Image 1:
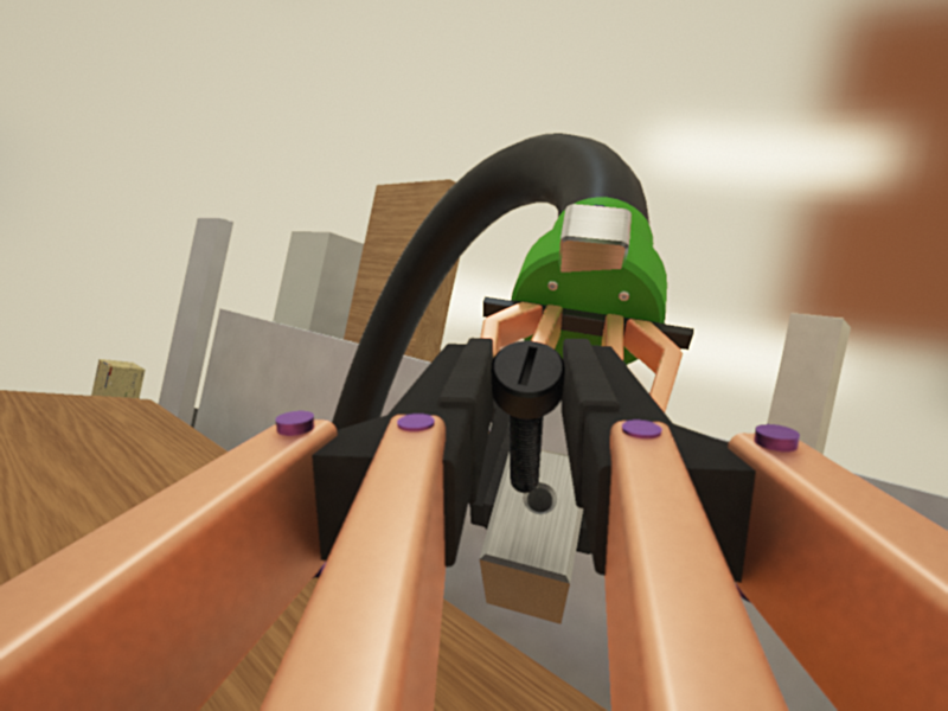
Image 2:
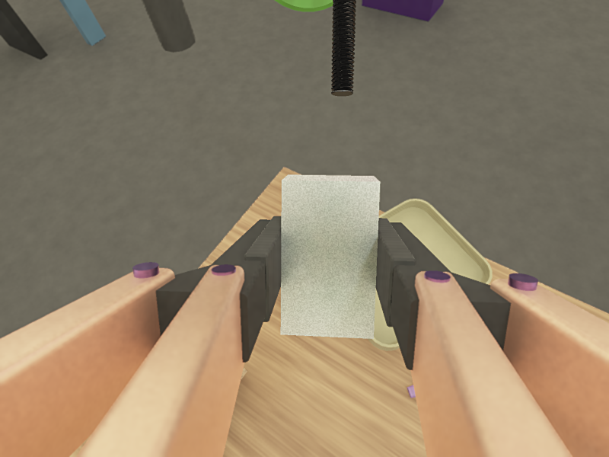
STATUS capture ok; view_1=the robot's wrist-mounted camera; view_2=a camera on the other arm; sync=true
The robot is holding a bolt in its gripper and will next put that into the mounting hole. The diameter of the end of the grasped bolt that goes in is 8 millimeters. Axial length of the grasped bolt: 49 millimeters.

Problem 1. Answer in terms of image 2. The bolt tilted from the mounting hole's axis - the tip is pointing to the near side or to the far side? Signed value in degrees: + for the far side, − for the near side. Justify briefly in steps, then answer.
Tip at (342, 94)
20 mm back along its center line: (343, 32)
If it were straight, that would be at (343, 33)
The difference has a component of 0.6 px to the near side
At about 1.26 px/mm, that's 0.6 / 1.26 = 0.5 mm
Its rear end leans asin(0.5 / 20) = 1° that way, so its tip points to the far side
Answer: 1
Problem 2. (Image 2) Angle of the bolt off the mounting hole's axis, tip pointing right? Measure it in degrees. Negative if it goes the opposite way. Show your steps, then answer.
Tip at (342, 94)
20 mm back along its center line: (343, 32)
If it were straight, that would be at (343, 33)
The difference has a component of 0.2 px left
At about 2.95 px/mm, that's 0.2 / 2.95 = 0.1 mm
Its rear end leans asin(0.1 / 20) = 0° that way
Answer: 0
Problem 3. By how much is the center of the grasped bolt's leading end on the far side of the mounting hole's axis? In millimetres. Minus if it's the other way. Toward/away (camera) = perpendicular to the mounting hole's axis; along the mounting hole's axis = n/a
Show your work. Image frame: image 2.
Image 2: tip at (342, 94), mounting hole at (331, 176)
Image 1: tip at (524, 480), mounting hole at (540, 498)
Let g be the gap along the axis, d the offset away from image 2's camera, and s the offset to the right in image 2
s ≈ 3.1 mm
In image 2 it looks 28.4 mm out along the axis: 1.0 g - 0.02 d = 28.4
In image 1 it looks 4.2 mm out along the axis: 0.42 g - 0.9 d + 0.14 s = 4.2
Solving: g = 28.6 mm, d = 9.2 mm
Answer: 9.2
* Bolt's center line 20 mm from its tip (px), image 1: (525, 440)
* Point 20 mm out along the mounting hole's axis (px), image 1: (541, 468)
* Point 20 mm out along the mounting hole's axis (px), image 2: (332, 114)
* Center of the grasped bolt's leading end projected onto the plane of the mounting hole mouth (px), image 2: (339, 177)
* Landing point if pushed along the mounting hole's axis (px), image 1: (523, 523)
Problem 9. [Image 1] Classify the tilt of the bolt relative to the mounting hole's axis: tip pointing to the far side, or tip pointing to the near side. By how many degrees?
1° to the near side
